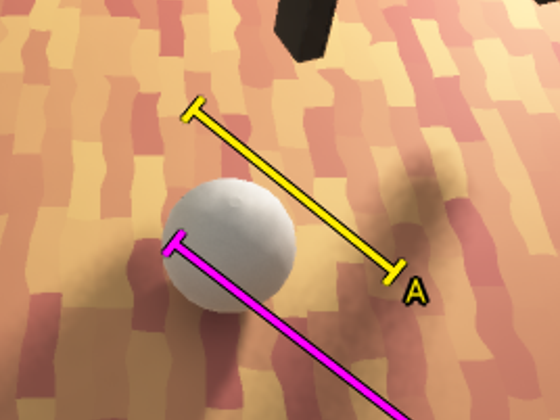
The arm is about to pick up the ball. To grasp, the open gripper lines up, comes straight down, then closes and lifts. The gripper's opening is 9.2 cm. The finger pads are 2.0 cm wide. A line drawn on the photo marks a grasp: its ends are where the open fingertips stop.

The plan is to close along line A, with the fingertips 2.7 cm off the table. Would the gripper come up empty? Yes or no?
Yes
